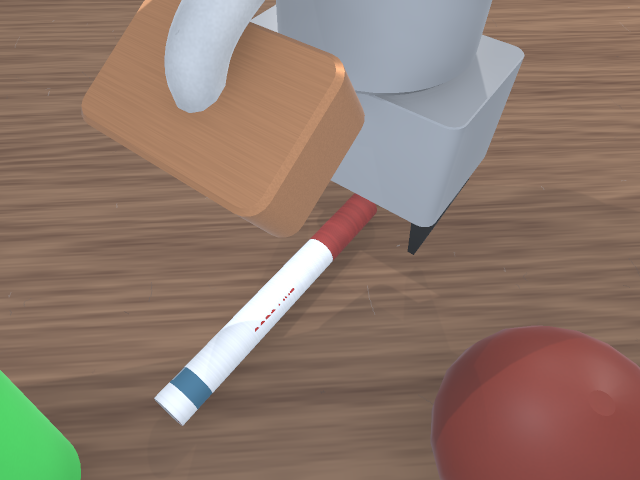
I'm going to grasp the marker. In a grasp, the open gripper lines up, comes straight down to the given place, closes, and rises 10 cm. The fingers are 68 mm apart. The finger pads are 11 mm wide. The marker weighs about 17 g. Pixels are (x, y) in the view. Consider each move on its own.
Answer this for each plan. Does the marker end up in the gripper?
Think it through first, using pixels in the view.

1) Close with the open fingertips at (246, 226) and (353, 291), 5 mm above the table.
Way in: clear.
The fingers overlap it by 11 mm from their tips.
Width at the pads: 16 mm
Once gripped, the pads press on it head-on.
Weight: about 17 g
Center of mass: (282, 291), 22 mm horizontally from the middle of where it's gripped
The pads can hold that.
Answer: Yes

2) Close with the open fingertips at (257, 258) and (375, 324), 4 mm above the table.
Way in: clear.
The fingers overlap it by 12 mm from their tips.
Width at the pads: 16 mm
Once gripped, the pads press on it head-on.
Weight: about 17 g
Center of mass: (282, 291), 11 mm horizontally from the middle of where it's gripped
The pads can hold that.
Answer: Yes

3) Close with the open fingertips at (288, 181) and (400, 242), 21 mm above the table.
Way in: clear.
Between the pads: nothing. They close 5 mm short of it.
Answer: No

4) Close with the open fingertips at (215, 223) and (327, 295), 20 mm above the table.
Way in: clear.
Between the pads: nothing. They close 4 mm short of it.
Answer: No

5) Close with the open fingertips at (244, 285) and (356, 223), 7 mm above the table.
Way in: a finger hits the marker at (353, 207).
Answer: No

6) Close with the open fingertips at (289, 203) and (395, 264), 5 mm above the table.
Way in: clear.
The fingers overlap it by 11 mm from their tips.
Width at the pads: 16 mm
Once gripped, the pads press on it head-on.
Weight: about 17 g
Center of mass: (282, 291), 48 mm horizontally from the middle of where it's gripped
The pads can hold that.
Answer: Yes
